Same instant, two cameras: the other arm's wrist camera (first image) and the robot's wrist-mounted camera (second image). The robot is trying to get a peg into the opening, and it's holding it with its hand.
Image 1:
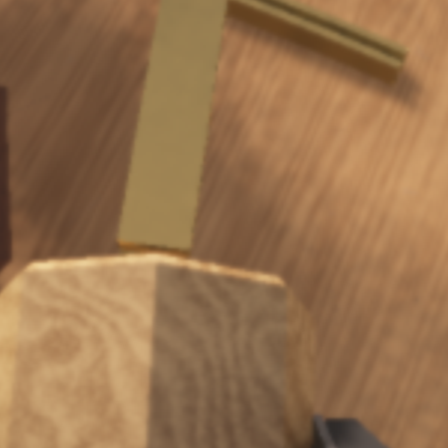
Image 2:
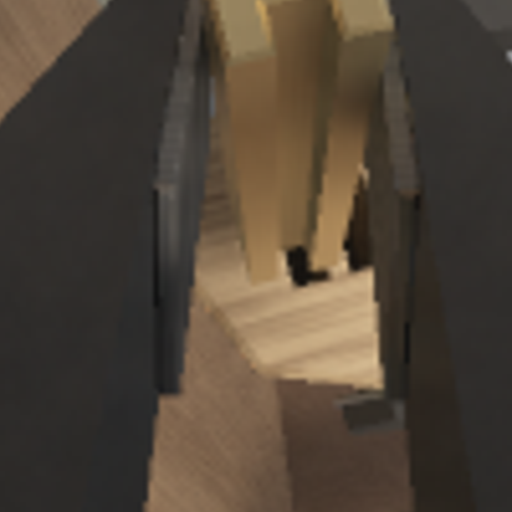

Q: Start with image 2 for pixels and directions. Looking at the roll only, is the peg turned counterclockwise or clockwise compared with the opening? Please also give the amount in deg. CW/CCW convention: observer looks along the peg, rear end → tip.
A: clockwise, 2 deg
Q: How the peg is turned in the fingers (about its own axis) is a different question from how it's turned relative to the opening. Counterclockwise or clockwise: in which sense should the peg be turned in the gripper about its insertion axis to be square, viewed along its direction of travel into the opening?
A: Clockwise
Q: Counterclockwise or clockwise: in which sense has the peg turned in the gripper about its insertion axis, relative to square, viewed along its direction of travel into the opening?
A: Counterclockwise
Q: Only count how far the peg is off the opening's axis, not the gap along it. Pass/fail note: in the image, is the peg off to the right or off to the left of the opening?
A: Off to the left
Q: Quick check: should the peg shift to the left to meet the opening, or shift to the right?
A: It should shift to the right.
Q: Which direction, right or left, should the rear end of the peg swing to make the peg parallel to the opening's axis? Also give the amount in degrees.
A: right, 1 deg
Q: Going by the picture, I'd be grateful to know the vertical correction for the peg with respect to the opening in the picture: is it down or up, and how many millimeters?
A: Up, 1.2 mm
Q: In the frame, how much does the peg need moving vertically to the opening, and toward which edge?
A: 1.2 mm, toward the top edge
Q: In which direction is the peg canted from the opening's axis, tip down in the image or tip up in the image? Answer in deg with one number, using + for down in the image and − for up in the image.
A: 5
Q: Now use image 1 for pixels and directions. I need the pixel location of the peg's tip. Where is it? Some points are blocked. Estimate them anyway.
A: [153, 259]
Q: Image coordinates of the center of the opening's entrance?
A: [148, 307]
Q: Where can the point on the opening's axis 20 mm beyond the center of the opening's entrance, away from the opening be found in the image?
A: [157, 165]
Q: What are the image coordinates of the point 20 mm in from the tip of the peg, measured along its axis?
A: [174, 129]
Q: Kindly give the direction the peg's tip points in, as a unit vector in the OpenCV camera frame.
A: [-0.14, 0.96, -0.23]
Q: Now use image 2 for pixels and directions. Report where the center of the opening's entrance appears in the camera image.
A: [327, 229]
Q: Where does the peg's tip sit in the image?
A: [283, 233]
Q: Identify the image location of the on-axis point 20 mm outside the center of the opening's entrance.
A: [337, 211]
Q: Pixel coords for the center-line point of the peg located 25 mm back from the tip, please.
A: [284, 185]
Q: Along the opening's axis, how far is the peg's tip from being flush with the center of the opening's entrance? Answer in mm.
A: 8.3 mm
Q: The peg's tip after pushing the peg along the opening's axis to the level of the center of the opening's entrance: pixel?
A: [282, 239]
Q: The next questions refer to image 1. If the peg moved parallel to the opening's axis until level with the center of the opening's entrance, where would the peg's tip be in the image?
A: [150, 317]
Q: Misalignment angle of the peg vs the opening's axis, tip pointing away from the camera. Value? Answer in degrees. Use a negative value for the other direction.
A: 0
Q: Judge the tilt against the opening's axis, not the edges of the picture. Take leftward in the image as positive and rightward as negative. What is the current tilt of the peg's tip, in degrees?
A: 5°
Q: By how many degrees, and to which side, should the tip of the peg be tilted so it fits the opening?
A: 5° to the right
